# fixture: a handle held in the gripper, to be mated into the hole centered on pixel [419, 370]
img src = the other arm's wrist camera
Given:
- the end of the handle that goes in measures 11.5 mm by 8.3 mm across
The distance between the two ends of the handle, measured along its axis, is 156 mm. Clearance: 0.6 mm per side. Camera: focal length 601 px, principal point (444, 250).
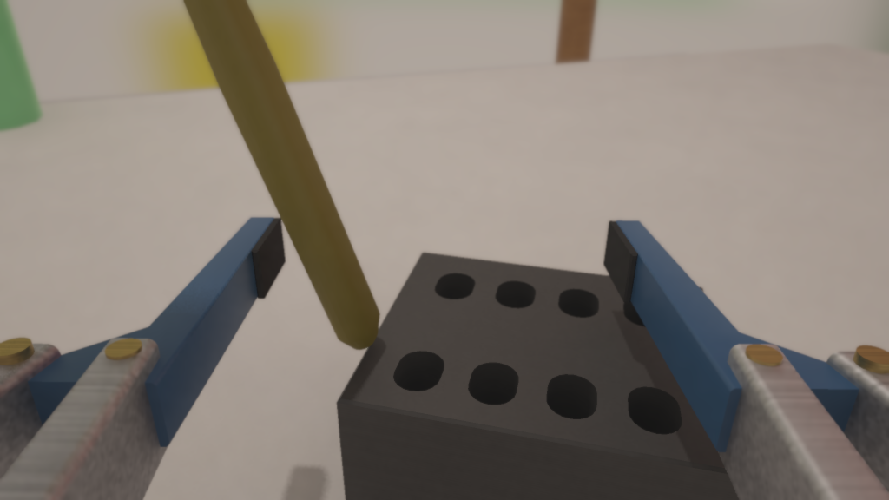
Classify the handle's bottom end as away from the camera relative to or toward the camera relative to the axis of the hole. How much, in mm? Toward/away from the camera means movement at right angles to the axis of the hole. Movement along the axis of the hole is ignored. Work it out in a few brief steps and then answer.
Lower end at (365, 339), hole at (419, 370)
Gap along the axis ≈ 1.6 mm
Pushed straight in, it lands at (365, 344)
Its miss has a component of 27.9 px away from the camera
Scale that way ≈ 3.03 px/mm
Offset = 27.9 / 3.03 = 9.2 mm
Final answer: away, 9.2 mm
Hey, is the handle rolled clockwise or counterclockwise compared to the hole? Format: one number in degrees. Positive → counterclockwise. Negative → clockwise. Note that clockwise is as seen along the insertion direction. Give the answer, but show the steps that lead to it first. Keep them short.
Across its lower end, its midline runs from (354, 339) to (375, 338)
Matched to the hole, that would run from (354, 339) to (375, 338)
So it's rolled about 0°
Final answer: 0
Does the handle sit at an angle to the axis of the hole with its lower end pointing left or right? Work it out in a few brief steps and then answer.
Lower end at (365, 339)
50 mm back along its center line: (266, 117)
If it were straight, that would be at (351, 103)
The difference has a component of 85.6 px left
At about 5.91 px/mm, that's 85.6 / 5.91 = 14.5 mm
Its top leans asin(14.5 / 50) = 17° that way, so its lower end points right
Final answer: right
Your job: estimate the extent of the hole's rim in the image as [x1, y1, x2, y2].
[393, 351, 444, 391]
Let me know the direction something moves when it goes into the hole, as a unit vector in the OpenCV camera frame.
[-0.02, 0.88, 0.47]
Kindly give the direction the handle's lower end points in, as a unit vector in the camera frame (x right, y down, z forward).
[0.27, 0.83, 0.48]
